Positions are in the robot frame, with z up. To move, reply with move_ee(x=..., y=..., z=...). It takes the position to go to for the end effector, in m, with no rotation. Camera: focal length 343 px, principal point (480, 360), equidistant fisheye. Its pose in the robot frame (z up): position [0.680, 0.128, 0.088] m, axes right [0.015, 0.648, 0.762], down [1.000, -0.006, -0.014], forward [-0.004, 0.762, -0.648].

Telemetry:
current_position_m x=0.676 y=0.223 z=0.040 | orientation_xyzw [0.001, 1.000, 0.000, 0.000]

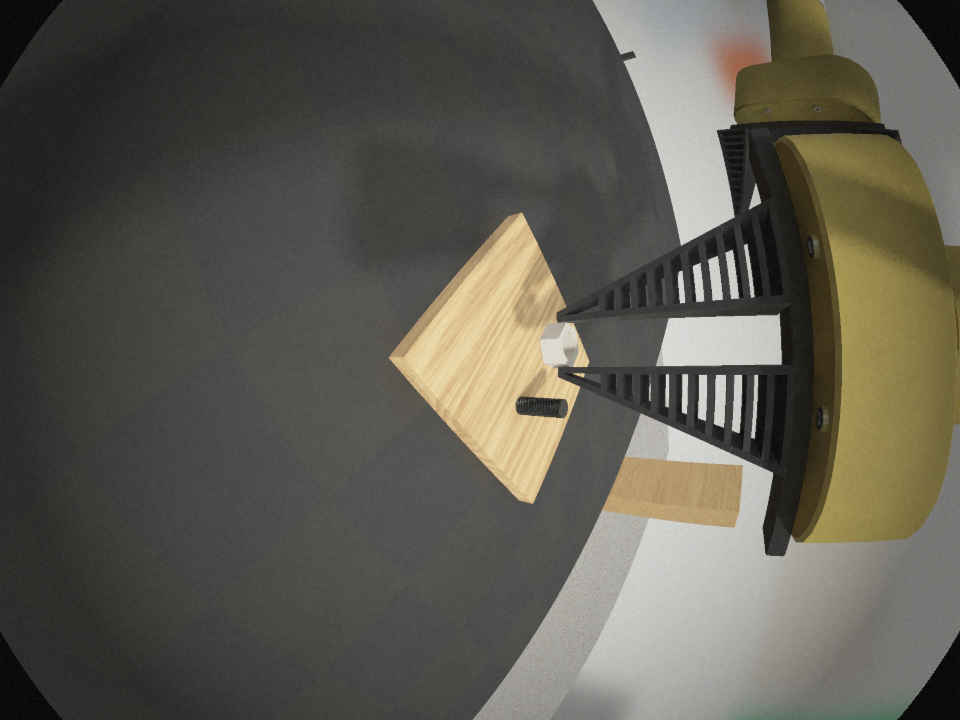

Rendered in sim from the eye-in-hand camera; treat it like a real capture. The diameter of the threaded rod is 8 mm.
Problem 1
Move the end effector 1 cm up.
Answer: move_ee(x=0.676, y=0.223, z=0.050)

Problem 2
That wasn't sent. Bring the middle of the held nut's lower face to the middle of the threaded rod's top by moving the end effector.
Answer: move_ee(x=0.699, y=0.246, z=0.033)
